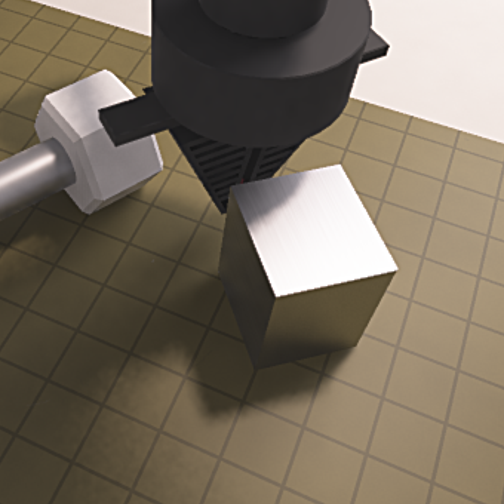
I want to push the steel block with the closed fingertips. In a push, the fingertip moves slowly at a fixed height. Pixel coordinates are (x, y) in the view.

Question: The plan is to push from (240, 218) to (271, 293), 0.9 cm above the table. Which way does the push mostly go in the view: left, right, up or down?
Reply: down

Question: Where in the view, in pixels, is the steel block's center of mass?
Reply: (296, 270)

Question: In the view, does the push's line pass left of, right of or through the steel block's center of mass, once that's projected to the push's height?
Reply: Left of it

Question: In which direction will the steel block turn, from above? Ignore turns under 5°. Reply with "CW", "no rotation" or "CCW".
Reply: CCW
